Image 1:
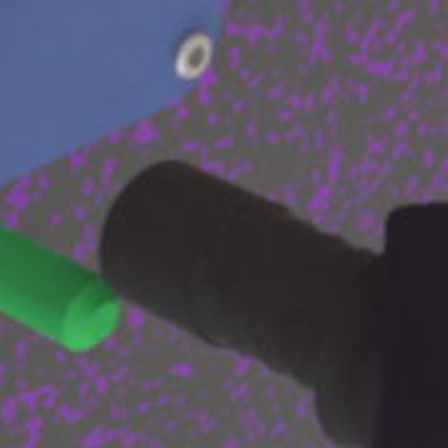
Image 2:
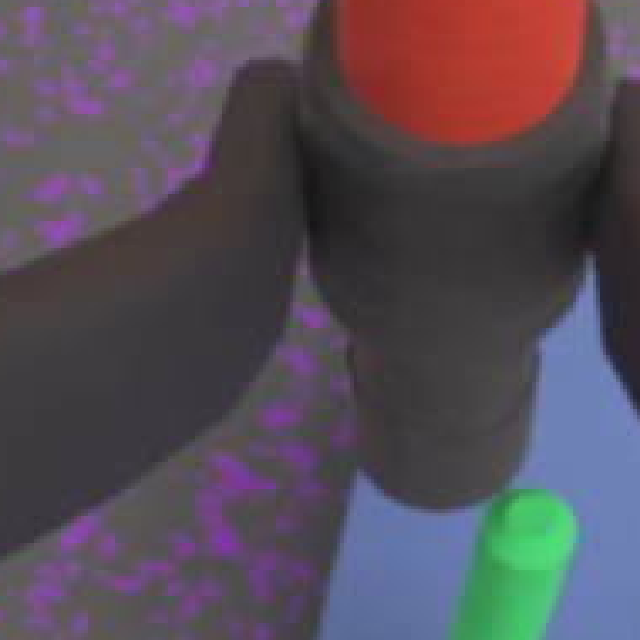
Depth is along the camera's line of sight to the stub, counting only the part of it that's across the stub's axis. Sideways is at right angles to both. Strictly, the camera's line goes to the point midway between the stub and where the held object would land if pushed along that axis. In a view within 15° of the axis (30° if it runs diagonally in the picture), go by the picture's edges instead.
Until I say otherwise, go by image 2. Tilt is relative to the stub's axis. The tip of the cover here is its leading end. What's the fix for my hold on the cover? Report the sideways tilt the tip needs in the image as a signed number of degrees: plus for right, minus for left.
-4°

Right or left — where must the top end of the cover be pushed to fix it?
It must be pushed to the right.

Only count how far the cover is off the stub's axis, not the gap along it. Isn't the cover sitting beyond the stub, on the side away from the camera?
Yes

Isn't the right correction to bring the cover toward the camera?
Yes

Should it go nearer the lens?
Yes

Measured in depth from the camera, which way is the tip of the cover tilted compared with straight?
Away from the camera

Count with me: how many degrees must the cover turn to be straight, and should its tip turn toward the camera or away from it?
6 degrees, toward the camera.

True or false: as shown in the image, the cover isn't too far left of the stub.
False

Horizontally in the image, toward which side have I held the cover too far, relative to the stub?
The left.

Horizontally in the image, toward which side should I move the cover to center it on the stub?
The right.
